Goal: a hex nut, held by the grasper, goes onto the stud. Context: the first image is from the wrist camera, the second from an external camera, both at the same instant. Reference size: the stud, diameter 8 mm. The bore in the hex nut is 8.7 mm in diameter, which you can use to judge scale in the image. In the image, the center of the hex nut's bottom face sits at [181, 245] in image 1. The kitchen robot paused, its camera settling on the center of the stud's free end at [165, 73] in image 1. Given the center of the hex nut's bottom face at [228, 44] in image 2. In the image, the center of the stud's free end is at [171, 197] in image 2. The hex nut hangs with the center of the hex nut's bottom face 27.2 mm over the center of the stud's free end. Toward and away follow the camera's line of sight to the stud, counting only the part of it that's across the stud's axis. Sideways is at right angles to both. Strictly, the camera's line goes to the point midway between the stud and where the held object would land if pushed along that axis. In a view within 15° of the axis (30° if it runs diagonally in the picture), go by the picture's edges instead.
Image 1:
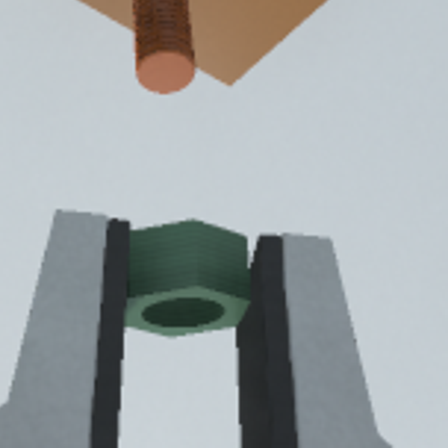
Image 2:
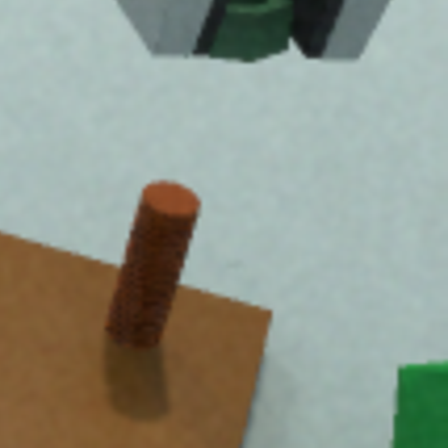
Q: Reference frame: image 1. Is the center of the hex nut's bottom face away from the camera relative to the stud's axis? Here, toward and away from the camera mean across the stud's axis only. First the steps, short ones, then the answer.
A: Image 1: leading end at [181, 245], stud at [165, 73]
Image 2: leading end at [228, 44], stud at [171, 197]
Let g be the gap along the axis, d the offset away from image 1's camera, and s the offset to the right in image 1
s ≈ 0.2 mm
In image 1 it looks 17.8 mm out along the axis: 0.71 g + 0.7 d = 17.8
In image 2 it looks 1.4 mm across the axis (right is positive): -0.68 d - 0.73 s = 1.4
Solving: g = 27.3 mm, d = -2.3 mm
=> no
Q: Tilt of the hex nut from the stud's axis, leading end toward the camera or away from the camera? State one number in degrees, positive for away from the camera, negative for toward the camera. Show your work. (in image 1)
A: If it were straight, the hex nut would be seen about 53° from end-on
It's seen about 69° from end-on
Its tail end leans 69 - 53 = 16° away from the camera, so its leading end points toward the camera
=> -16
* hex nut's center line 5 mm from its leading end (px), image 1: [182, 294]
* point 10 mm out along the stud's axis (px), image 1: [170, 134]
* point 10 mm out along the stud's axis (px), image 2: [188, 138]
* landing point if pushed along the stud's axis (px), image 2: [180, 208]
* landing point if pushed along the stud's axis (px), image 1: [166, 60]
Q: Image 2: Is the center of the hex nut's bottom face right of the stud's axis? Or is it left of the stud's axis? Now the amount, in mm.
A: right, 1.4 mm
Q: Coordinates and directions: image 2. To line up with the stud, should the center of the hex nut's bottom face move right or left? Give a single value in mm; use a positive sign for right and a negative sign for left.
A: -1.4
